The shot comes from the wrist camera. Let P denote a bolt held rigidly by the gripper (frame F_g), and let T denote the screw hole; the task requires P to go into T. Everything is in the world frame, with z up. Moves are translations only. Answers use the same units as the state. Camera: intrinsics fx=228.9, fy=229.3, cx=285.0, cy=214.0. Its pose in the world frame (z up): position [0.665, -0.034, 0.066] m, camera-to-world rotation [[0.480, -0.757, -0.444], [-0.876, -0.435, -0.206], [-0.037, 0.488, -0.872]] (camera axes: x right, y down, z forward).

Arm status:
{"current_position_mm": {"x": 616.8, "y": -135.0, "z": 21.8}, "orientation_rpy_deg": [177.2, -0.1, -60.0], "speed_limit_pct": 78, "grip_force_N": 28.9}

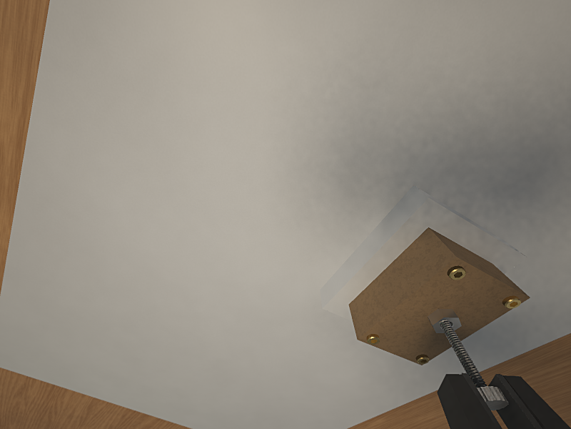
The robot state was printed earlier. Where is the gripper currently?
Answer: {"x": 616.8, "y": -135.0, "z": 21.8}
